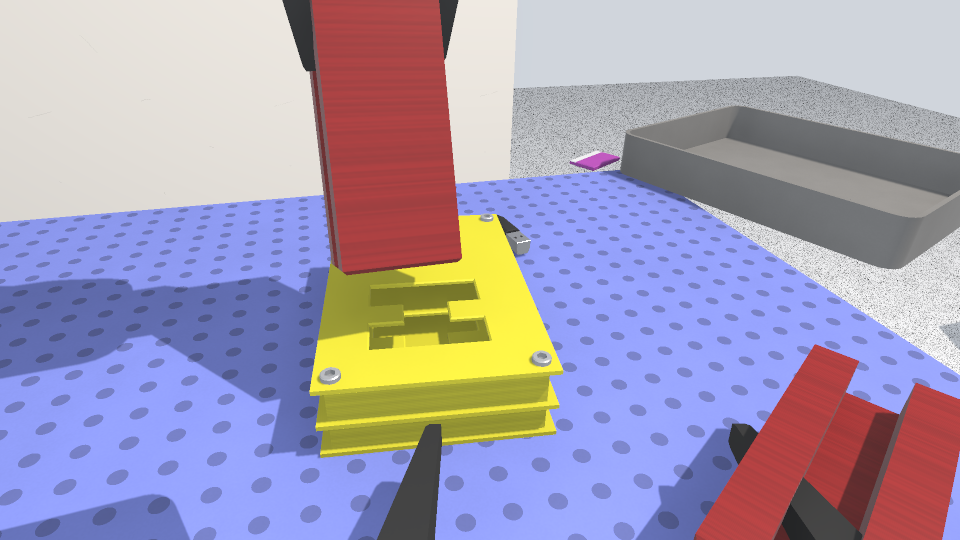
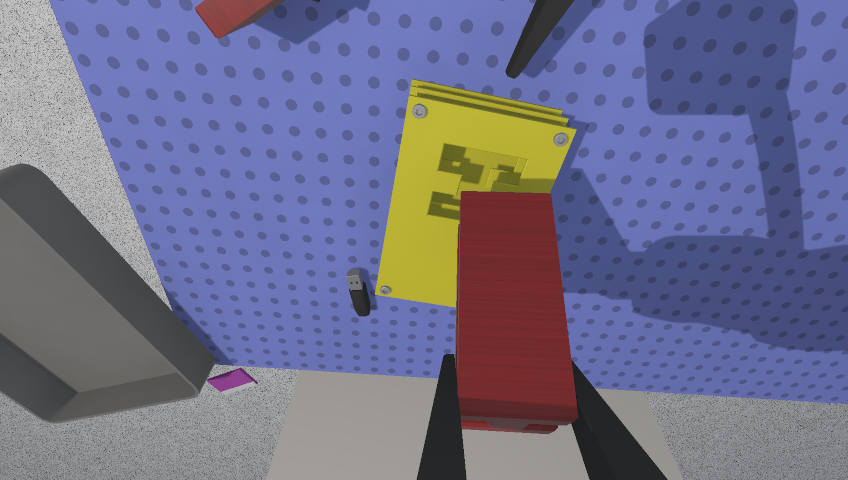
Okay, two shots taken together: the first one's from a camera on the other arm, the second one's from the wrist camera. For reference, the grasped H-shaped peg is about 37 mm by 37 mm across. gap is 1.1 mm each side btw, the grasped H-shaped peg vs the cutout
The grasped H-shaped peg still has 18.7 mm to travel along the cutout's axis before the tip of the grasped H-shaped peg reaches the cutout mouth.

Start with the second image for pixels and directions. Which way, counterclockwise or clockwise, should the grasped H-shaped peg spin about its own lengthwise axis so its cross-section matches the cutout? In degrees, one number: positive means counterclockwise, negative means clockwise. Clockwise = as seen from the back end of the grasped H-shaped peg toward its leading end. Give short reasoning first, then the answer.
Across its leading end, its midline runs from (461, 214) to (538, 216)
Matched to the cutout, that would run from (462, 209) to (536, 220)
So it's rolled about 12° counterclockwise
So: -12
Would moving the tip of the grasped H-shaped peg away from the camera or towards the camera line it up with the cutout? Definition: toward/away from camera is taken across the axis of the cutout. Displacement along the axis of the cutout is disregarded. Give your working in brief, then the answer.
The second image: leading end at (500, 215), cutout at (475, 189)
The first image: leading end at (393, 264), cutout at (426, 310)
Let g be the gap along the axis, d the offset away from the second image's camera, and s the offset to the right in the second image
s ≈ 8.9 mm
In the second image it looks 13.5 mm out along the axis: 0.49 g + 0.87 d - 0.04 s = 13.5
In the first image it looks 15.9 mm out along the axis: 0.83 g + 0.49 d - 0.26 s = 15.9
Solving: g = 18.8 mm, d = 5.3 mm
So: towards
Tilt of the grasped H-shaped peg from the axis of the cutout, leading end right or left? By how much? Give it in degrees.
right, 8°
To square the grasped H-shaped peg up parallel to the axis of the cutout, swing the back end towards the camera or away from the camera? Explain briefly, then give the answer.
If it were straight, the grasped H-shaped peg would be seen about 33° from end-on
It's seen about 56° from end-on
Its back end leans 56 - 33 = 23° away from the camera, so its leading end points towards the camera
So: towards
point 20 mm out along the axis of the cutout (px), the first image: (424, 260)
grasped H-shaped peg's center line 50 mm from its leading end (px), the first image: (377, 112)
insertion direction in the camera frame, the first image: [-0.02, 0.87, 0.49]
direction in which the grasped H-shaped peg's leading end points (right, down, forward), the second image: [0.06, -0.86, 0.51]
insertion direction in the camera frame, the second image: [0.02, -0.58, 0.81]
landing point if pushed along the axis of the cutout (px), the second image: (495, 194)
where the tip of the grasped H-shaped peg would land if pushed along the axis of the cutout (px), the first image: (396, 311)
